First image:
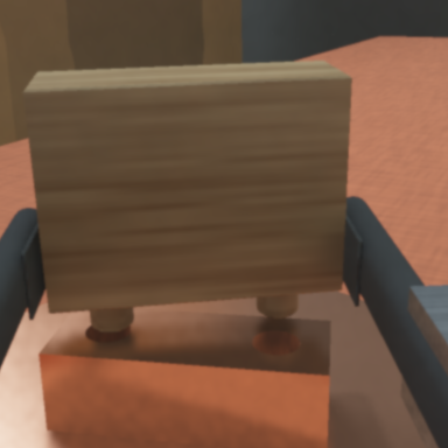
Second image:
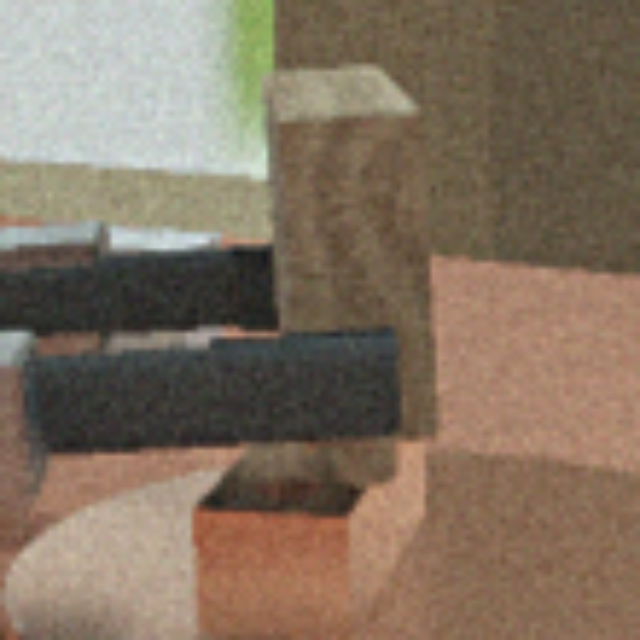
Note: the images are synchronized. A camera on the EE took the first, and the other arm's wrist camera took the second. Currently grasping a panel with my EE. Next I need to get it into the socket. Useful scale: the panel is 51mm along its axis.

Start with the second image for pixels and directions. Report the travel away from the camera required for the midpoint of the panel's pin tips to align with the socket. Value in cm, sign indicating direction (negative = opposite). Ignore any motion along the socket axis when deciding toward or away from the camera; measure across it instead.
+0.13
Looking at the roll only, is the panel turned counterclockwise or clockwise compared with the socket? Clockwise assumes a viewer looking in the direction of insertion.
Counterclockwise
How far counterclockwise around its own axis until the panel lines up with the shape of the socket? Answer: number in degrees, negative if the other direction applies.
-17
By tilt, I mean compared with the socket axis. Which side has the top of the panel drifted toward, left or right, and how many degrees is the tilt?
Left, 3°
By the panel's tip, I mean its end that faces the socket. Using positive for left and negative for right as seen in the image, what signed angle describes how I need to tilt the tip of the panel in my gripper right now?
3°
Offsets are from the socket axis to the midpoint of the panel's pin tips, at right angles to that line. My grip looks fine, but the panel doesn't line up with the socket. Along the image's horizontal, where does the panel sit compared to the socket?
To the right of it.
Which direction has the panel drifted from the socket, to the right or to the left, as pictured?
It has drifted to the right.
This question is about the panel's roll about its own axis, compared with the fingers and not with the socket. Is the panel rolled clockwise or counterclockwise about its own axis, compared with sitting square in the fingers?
Counterclockwise
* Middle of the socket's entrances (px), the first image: (190, 336)
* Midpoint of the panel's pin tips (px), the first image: (196, 315)
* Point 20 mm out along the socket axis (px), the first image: (187, 244)
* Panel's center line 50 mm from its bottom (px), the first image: (187, 77)
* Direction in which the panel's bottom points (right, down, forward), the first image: [0.02, 0.94, 0.34]
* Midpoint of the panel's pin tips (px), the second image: (356, 443)
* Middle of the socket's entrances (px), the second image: (317, 452)
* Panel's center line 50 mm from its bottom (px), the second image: (333, 94)
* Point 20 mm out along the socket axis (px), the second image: (314, 316)
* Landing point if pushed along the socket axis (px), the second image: (356, 454)
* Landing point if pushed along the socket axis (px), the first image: (196, 323)
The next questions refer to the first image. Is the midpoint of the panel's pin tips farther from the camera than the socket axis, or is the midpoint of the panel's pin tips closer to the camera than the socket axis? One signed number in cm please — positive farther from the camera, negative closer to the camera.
+0.56
